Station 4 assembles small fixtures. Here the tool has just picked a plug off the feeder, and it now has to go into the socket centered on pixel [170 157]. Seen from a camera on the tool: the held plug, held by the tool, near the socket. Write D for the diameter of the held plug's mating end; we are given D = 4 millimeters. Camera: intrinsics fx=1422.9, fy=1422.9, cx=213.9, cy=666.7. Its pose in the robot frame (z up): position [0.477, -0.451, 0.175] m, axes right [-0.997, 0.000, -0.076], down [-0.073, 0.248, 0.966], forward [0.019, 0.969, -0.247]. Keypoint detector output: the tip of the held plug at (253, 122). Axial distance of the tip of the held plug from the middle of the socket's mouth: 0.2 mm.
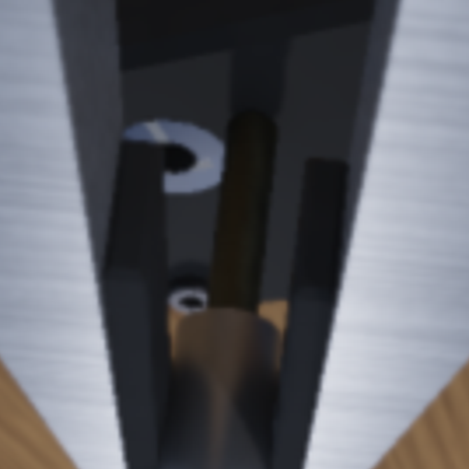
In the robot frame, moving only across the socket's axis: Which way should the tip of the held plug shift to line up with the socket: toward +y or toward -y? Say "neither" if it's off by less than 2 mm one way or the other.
+y

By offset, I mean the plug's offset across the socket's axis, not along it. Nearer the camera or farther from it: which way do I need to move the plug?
Farther from it.

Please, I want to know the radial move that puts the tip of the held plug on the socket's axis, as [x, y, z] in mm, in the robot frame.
[6.5, 5.6, 0.0]

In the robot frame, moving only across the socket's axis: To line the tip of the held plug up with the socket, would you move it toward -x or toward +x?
+x

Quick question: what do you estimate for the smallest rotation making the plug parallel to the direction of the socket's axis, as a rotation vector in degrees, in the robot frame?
[0, -2, 0]

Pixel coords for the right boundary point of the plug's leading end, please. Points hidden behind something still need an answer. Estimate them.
(271, 124)

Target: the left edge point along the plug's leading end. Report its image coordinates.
(235, 119)

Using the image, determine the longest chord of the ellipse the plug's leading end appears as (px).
36 px

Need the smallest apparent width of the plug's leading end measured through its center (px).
22 px

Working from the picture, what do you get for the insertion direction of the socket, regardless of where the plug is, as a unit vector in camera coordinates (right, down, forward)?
[0.08, -0.97, 0.25]

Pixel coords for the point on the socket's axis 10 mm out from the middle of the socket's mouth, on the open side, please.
(160, 269)

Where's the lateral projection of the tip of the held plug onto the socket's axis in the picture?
(170, 159)

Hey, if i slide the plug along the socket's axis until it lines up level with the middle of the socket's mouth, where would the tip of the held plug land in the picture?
(253, 119)

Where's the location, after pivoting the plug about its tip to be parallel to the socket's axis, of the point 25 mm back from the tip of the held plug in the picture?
(229, 423)

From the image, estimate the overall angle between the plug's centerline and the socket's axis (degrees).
2 deg
